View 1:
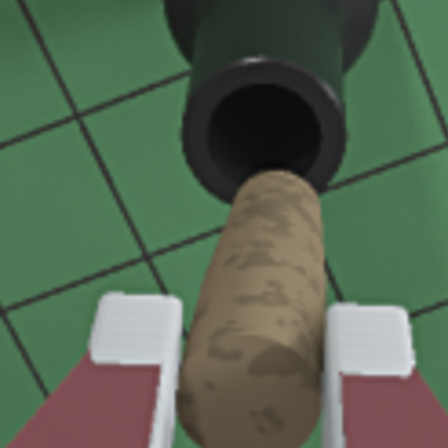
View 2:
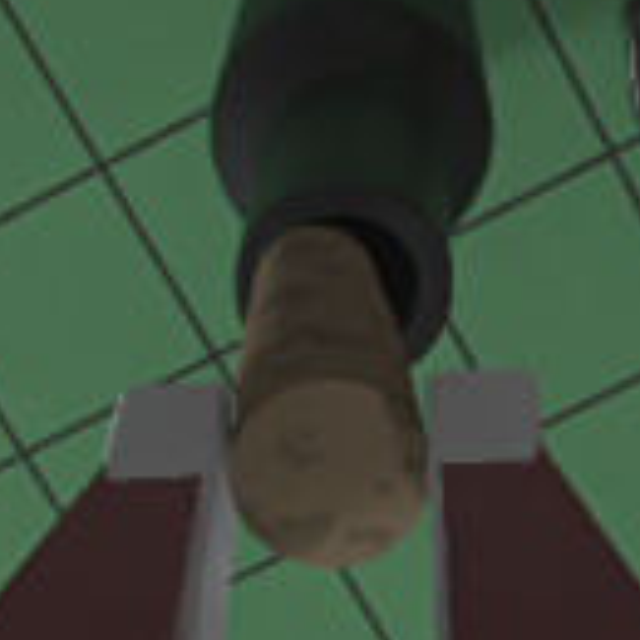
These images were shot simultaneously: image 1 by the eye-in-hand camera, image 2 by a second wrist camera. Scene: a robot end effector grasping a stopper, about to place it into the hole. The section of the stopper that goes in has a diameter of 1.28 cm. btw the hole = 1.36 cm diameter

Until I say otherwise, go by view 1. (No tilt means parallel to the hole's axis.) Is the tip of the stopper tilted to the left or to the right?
The tip is tilted to the right.
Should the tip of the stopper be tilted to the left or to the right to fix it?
The tip should be tilted to the left.
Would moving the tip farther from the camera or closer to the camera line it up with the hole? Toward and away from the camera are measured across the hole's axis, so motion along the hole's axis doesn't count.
closer
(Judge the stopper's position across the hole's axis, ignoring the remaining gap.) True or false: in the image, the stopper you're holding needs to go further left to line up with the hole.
True
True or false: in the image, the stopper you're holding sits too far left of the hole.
False
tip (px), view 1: (276, 212)
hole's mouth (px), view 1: (264, 137)
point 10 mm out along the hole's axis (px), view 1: (262, 169)
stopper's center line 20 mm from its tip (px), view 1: (264, 290)
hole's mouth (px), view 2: (343, 288)
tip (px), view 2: (316, 282)
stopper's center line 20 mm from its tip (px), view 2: (322, 362)
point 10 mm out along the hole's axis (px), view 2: (341, 324)
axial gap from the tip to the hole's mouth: 12 mm
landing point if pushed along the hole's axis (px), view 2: (319, 242)
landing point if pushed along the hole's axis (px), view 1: (278, 172)
